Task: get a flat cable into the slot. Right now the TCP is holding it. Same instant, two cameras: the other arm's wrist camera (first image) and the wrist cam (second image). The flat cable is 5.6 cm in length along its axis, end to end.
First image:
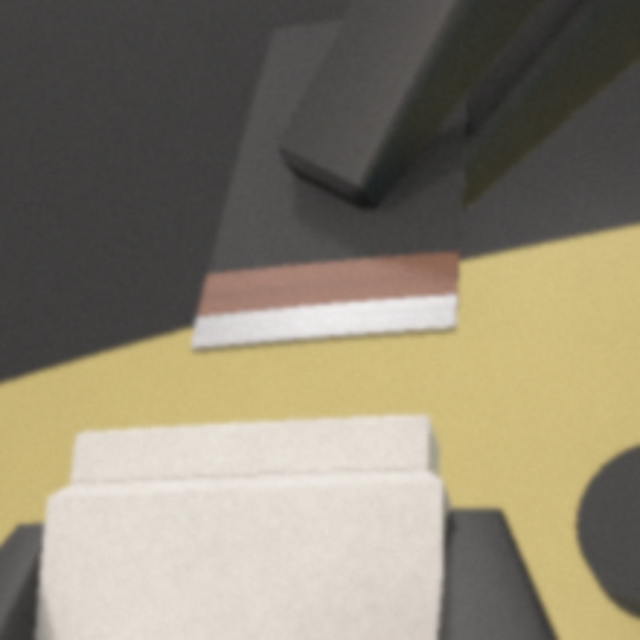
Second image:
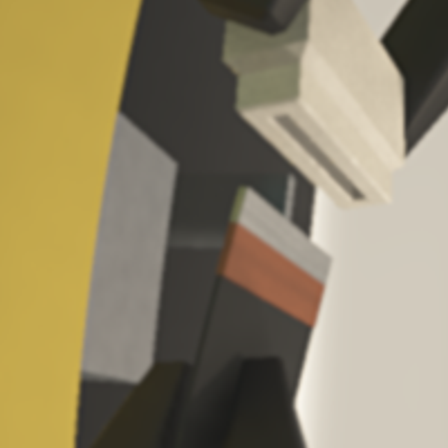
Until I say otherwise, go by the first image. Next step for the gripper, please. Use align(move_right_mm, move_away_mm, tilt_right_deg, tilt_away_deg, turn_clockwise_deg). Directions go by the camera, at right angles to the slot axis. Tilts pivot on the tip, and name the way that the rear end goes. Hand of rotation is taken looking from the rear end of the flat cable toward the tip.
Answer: align(-5.6, -0.4, -4, -15, -2)

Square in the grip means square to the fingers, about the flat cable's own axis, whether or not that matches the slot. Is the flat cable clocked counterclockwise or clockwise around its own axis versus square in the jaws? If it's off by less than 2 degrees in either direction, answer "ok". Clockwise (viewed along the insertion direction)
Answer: counterclockwise
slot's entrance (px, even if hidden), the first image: [256, 436]
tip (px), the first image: [320, 339]
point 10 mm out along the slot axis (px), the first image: [263, 340]
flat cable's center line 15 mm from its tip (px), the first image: [335, 232]
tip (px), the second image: [291, 226]
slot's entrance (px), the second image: [323, 162]
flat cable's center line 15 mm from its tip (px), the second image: [261, 343]
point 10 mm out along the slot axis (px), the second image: [322, 233]
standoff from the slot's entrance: 10.6 mm
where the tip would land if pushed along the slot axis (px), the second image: [293, 149]
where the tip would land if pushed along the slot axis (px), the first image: [314, 441]
